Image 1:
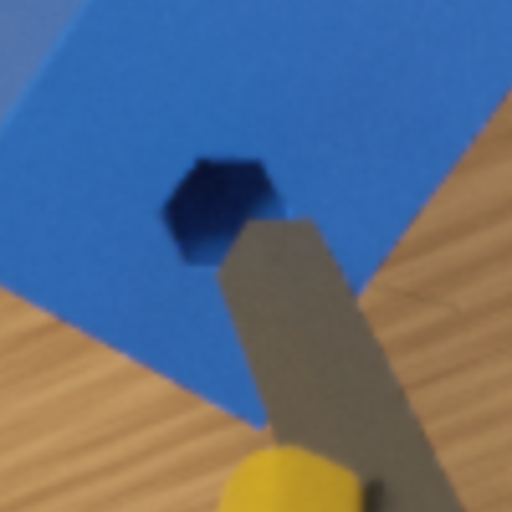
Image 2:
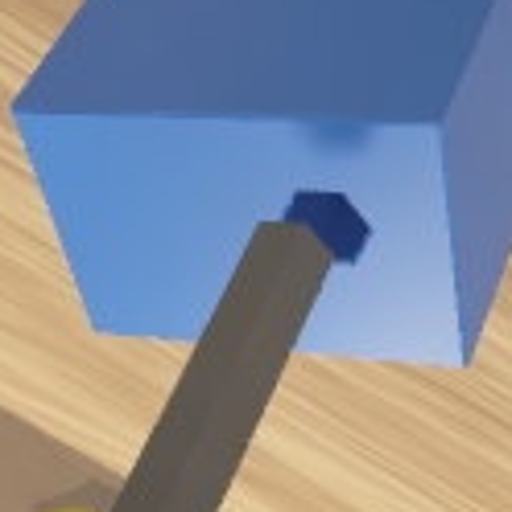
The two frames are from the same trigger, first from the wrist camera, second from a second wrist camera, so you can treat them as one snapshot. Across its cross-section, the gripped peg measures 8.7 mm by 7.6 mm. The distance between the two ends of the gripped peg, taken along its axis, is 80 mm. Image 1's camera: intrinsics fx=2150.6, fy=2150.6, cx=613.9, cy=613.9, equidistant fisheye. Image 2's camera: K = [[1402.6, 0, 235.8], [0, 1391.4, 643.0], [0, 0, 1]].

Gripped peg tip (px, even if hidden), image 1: (277,269)
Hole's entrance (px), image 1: (225,215)
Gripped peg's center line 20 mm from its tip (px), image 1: (330,390)
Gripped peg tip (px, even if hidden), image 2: (292,251)
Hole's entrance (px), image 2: (324,228)
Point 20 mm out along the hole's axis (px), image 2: (256,371)
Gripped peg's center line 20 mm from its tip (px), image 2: (218,404)
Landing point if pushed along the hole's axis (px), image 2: (316,202)
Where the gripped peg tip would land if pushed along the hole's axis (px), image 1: (261,231)

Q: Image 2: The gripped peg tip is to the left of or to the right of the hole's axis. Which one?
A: Left

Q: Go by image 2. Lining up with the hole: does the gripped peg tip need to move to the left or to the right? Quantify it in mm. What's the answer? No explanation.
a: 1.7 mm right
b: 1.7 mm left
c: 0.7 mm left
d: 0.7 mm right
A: a

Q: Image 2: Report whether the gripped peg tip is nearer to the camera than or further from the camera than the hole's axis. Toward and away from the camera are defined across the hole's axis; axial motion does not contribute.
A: Nearer

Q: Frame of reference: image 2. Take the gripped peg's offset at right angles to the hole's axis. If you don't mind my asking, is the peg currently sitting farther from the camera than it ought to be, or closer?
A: closer

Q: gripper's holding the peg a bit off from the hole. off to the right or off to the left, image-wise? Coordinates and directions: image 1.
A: to the right

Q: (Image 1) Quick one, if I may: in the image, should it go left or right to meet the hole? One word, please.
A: left
